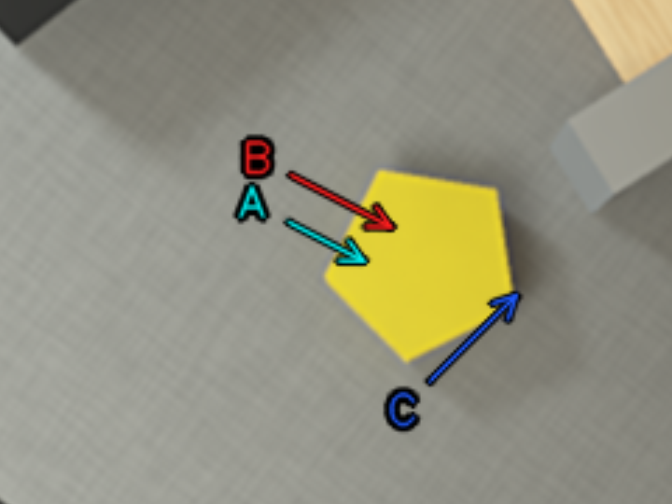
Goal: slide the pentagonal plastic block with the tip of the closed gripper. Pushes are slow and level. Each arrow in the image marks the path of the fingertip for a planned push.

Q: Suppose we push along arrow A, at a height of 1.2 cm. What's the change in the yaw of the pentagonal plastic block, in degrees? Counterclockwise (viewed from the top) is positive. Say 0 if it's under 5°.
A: 16
